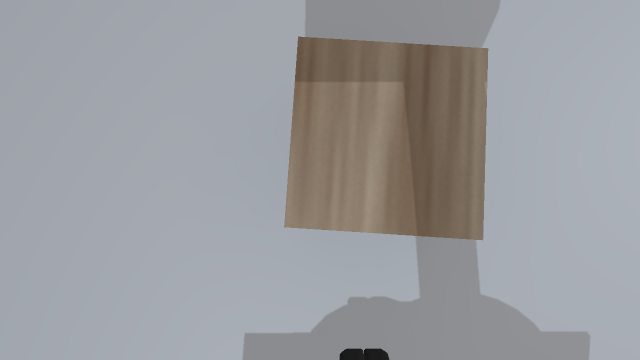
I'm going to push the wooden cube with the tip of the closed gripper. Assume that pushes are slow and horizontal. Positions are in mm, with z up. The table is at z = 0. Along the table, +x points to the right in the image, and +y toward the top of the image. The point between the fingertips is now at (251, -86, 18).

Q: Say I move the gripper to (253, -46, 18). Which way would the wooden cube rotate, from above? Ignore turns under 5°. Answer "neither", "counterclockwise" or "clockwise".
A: neither

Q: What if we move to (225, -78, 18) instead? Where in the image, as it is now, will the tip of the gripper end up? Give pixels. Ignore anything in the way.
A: (256, 319)

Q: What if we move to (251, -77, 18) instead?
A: (362, 311)

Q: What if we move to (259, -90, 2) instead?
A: (387, 350)

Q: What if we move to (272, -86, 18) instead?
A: (452, 353)

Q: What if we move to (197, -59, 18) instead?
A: (141, 236)
